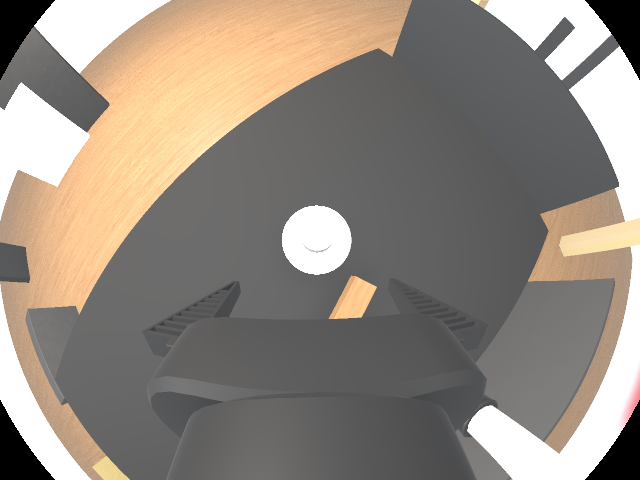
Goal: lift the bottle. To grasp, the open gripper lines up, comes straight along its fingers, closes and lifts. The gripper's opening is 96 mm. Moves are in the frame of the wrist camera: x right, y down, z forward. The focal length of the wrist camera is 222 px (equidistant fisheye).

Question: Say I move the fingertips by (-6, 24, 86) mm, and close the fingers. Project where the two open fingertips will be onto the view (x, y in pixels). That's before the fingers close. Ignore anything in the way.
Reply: (264, 292) and (357, 291)

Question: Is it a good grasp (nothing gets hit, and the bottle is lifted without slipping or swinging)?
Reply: No

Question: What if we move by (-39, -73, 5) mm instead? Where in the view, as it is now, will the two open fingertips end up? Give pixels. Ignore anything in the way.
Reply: (194, 180) and (327, 172)

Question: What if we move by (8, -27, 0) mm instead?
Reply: (250, 244) and (401, 241)
